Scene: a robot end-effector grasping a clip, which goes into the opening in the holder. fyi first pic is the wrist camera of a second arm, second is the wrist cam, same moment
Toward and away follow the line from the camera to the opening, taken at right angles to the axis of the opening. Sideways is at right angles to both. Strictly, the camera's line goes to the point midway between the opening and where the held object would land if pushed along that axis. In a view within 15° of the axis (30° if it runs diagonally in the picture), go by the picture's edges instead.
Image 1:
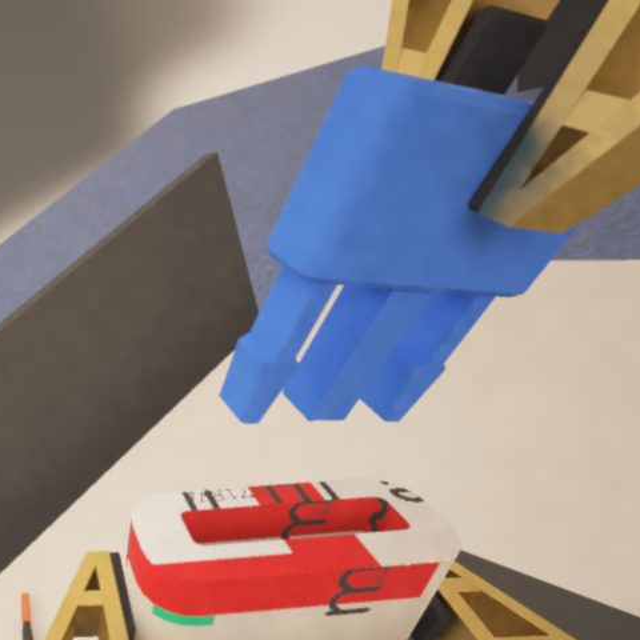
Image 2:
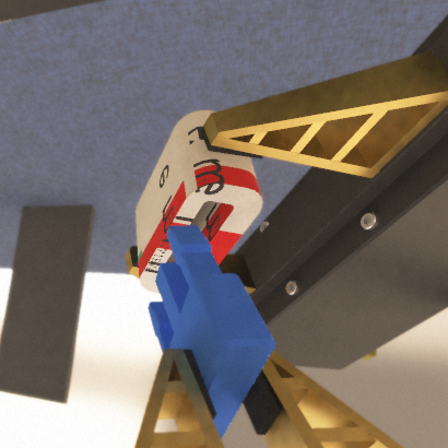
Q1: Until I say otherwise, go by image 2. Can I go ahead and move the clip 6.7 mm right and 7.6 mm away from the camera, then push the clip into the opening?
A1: No. Swing the clip's back end 11° left and 6° away from the camera, pivoting on its leading end. Turn it 9° clockwise, as seen from its back end. Then make that move, and guide it straight in.
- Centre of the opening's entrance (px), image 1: (293, 520)
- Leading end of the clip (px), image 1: (311, 408)
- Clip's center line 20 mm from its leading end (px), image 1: (386, 290)
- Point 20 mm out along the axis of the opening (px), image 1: (330, 412)
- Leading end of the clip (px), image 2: (170, 270)
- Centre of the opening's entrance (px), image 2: (192, 245)
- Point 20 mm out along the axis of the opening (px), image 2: (200, 297)
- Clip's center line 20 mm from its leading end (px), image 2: (192, 323)
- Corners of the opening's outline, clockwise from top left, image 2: (205, 200), (236, 205), (181, 282), (156, 277)
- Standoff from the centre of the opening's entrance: 15.1 mm
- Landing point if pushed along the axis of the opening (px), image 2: (166, 231)
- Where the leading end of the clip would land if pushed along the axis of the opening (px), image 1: (286, 483)
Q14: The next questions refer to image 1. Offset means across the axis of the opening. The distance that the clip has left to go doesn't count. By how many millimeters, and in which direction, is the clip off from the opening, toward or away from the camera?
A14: 9.8 mm away from the camera
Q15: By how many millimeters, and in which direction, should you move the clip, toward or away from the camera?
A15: 9.8 mm toward the camera
